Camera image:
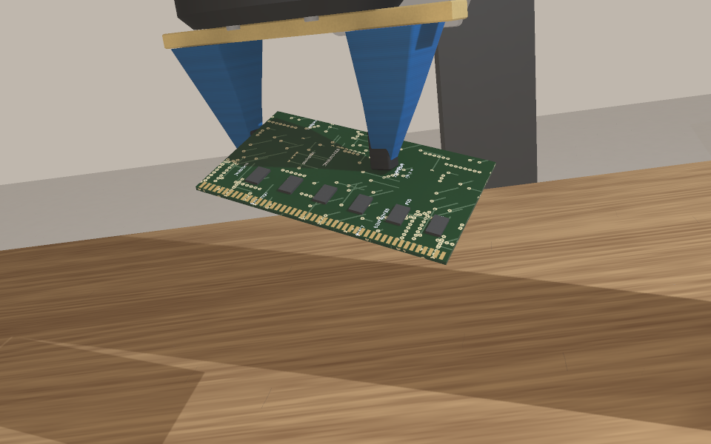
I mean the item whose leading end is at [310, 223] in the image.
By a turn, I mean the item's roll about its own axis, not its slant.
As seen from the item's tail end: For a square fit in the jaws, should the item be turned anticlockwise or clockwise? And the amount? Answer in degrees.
Clockwise, 14°
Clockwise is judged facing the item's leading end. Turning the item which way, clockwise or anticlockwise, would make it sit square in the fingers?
Anticlockwise
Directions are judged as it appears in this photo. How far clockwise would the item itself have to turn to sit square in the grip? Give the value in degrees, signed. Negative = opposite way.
-14
